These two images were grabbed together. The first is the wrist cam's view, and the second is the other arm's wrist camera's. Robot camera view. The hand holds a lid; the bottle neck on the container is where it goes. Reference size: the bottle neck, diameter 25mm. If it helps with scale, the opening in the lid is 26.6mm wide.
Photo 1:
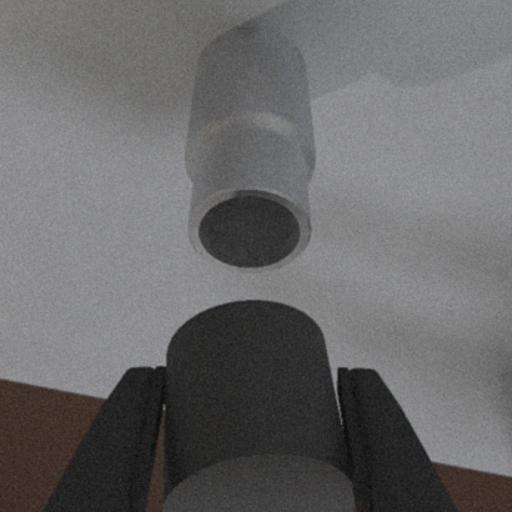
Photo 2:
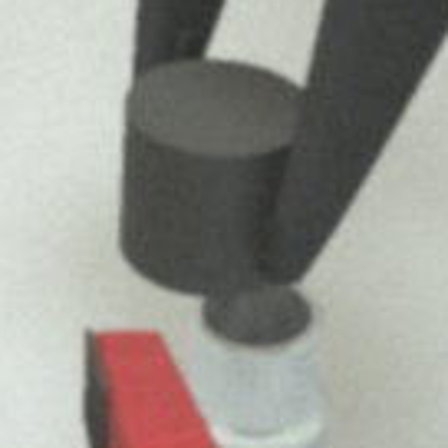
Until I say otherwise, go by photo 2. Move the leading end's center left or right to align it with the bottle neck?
Right
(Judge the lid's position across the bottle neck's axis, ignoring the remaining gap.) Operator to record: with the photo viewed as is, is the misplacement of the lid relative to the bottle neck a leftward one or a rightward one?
Leftward
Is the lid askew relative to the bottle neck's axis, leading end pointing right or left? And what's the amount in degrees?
Left, 4°
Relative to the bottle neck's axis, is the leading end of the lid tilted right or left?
Left
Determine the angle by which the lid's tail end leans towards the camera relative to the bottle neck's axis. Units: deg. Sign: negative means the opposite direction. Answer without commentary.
3
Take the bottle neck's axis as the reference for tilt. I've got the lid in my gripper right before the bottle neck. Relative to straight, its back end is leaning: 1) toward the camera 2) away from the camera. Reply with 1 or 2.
1
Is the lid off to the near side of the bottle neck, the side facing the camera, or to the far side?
near
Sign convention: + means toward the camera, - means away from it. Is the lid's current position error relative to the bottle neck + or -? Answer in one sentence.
The error is +.
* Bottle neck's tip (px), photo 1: [249, 233]
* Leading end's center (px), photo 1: [246, 352]
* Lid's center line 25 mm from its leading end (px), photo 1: [258, 490]
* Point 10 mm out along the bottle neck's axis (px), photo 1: [248, 272]
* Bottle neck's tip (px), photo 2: [256, 311]
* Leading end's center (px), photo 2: [204, 243]
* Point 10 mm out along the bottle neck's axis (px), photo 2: [257, 267]
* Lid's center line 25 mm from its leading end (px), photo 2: [216, 118]
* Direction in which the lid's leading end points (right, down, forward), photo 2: [0.02, 0.79, 0.62]
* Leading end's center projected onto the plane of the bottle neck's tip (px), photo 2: [203, 331]
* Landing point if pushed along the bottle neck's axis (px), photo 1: [247, 271]
